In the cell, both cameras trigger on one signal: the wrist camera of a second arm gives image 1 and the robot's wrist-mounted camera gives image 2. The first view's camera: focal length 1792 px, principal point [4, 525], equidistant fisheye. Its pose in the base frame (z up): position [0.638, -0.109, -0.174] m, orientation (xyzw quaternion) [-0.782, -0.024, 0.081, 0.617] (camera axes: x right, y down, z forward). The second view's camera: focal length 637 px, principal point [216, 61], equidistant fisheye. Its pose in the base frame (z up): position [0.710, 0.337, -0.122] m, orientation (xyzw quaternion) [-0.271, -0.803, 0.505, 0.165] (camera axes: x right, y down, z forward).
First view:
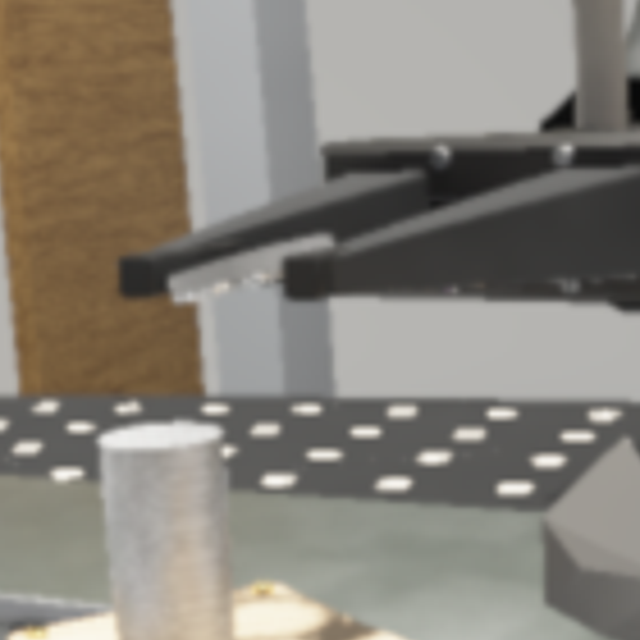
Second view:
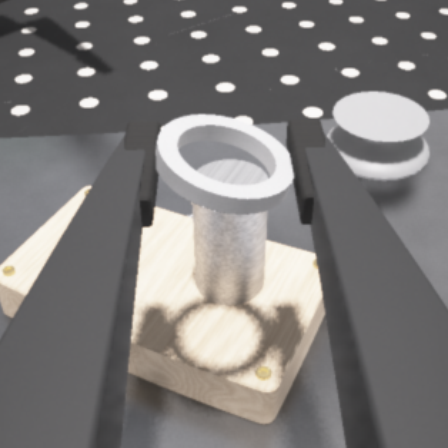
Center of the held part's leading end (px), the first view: [255, 281]
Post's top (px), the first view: [160, 435]
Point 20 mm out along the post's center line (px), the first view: [151, 328]
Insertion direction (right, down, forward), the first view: [0.10, 0.97, 0.23]
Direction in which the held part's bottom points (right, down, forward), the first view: [0.27, 0.96, 0.05]
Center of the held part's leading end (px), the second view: [222, 169]
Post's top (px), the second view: [230, 181]
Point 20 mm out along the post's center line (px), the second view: [230, 123]
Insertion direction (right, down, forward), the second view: [0.01, 0.90, 0.44]
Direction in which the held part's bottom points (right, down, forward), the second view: [-0.23, 0.88, 0.42]
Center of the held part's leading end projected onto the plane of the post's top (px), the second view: [222, 248]
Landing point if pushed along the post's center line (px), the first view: [265, 408]

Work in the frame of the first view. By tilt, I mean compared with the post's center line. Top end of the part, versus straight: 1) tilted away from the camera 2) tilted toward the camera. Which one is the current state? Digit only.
1

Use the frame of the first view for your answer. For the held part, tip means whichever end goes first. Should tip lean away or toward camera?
away

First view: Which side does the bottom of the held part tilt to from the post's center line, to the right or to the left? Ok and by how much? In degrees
Right, 11 degrees

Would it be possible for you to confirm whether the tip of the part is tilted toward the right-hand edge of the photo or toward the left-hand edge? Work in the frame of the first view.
It is tilted toward the right-hand edge.

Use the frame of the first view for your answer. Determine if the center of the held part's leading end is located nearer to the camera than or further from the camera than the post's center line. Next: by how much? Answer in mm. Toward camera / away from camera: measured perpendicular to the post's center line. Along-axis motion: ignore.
Further, 21 mm

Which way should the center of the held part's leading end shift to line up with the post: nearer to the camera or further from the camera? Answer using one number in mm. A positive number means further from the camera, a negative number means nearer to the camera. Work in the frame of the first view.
-21
